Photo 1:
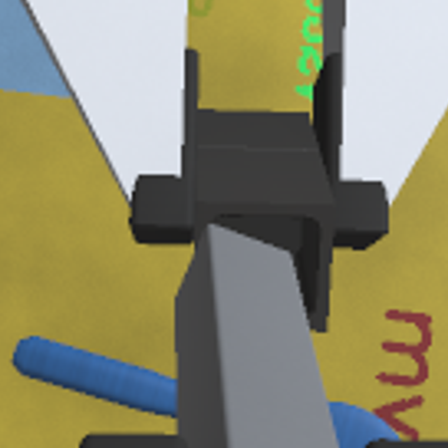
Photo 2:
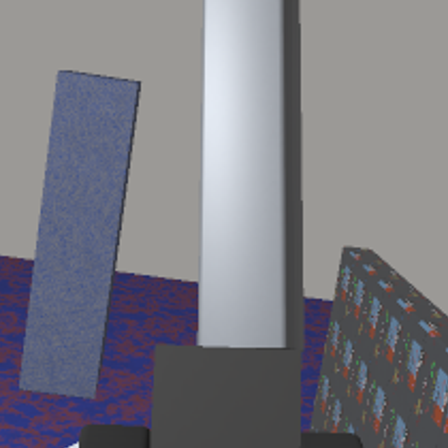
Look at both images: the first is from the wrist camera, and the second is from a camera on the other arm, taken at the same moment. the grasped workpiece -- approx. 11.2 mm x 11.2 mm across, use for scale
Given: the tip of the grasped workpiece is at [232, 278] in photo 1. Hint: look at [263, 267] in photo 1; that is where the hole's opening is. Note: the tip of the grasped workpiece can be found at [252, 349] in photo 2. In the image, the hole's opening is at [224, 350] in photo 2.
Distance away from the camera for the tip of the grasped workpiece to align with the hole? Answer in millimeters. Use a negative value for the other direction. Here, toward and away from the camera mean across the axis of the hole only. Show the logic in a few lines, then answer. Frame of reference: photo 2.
Photo 2: tip at [252, 349], hole at [224, 350]
Photo 1: tip at [232, 278], hole at [263, 267]
Let g be the gap along the axis, d the offset away from photo 2's camera, and s the offset to the right in photo 2
s ≈ 3.5 mm
In photo 2 it looks 0.3 mm out along the axis: 1.0 g - 0.05 d = 0.3
In photo 1 it looks 0.8 mm out along the axis: 0.39 g + 0.9 d - 0.21 s = 0.8
Solving: g = 0.4 mm, d = 1.5 mm
So: -1.5
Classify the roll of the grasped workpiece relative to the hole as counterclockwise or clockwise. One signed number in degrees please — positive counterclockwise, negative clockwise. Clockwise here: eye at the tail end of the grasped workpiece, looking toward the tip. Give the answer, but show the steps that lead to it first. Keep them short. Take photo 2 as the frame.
Across its tip, its midline runs from [210, 349] to [296, 349]
Matched to the hole, that would run from [208, 349] to [296, 350]
So it's rolled about 20° clockwise
So: -20
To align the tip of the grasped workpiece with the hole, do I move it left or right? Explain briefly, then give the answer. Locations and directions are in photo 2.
Tip at [252, 349], hole at [224, 350]
Gap along the axis ≈ 0.4 mm
Pushed straight in, it lands at [252, 352]
Its miss has a component of 28.5 px right
Scale that way ≈ 8.03 px/mm
Offset = 28.5 / 8.03 = 3.5 mm
So: Left
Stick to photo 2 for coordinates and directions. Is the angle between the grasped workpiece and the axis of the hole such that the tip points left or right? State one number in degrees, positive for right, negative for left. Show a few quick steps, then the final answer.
Tip at [252, 349]
30 mm back along its center line: [252, 121]
If it were straight, that would be at [258, 122]
The difference has a component of 5.9 px left
At about 7.52 px/mm, that's 5.9 / 7.52 = 0.8 mm
Its tail end leans asin(0.8 / 30) = 2° that way, so its tip points right
So: +2
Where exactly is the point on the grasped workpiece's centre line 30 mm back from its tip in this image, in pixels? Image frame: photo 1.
[247, 397]
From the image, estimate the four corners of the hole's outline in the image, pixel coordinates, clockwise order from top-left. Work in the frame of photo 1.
[212, 217], [318, 220], [312, 317], [208, 314]
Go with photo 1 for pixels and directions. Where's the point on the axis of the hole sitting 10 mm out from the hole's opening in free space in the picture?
[267, 302]
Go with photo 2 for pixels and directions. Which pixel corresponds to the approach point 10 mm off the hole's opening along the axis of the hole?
[226, 270]
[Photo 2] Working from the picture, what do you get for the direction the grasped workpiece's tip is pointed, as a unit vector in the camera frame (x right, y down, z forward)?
[-0.01, 0.98, -0.21]
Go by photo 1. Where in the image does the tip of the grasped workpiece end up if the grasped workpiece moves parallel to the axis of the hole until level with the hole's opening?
[232, 276]
